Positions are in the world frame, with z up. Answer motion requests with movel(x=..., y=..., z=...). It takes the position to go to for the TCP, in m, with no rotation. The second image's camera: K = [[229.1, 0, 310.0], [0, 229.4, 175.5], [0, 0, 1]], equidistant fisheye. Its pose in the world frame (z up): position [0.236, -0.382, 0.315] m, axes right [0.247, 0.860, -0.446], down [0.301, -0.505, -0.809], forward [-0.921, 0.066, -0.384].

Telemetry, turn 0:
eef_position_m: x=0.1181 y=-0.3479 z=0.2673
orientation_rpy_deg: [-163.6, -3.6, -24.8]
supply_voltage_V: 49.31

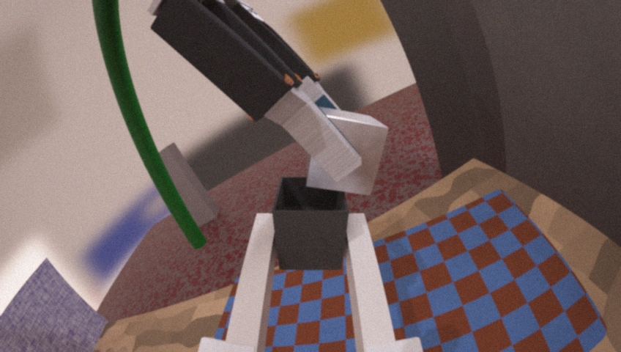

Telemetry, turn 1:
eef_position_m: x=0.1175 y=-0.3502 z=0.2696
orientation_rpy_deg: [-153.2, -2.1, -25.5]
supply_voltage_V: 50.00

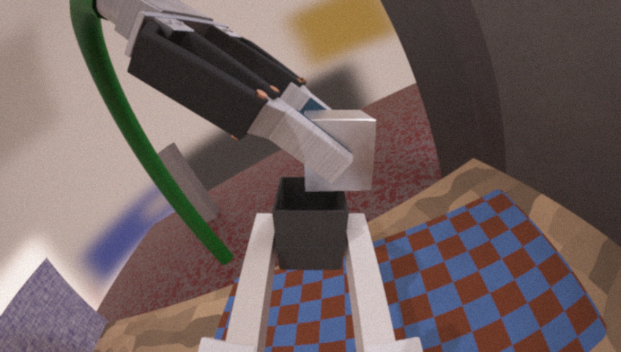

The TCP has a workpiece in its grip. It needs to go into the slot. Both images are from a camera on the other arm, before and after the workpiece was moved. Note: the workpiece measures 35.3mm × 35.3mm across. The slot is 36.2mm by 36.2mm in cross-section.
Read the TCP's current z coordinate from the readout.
0.2696 m
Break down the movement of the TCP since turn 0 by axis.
x=-0.0006 y=-0.0023 z=0.0023
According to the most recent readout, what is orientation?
[-153.2, -2.1, -25.5]
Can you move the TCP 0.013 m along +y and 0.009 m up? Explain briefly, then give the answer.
Now at x=0.1175 y=-0.3502 z=0.2696
Move by x=0.0000 y=0.0130 z=0.0090
x: 0.1175 + 0.0000 = 0.1175
y: -0.3502 + 0.0130 = -0.3372
z: 0.2696 + 0.0090 = 0.2786
Final answer: movel(x=0.1175, y=-0.3372, z=0.2786)
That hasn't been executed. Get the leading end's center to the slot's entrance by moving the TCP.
movel(x=0.1211, y=-0.3675, z=0.2718)
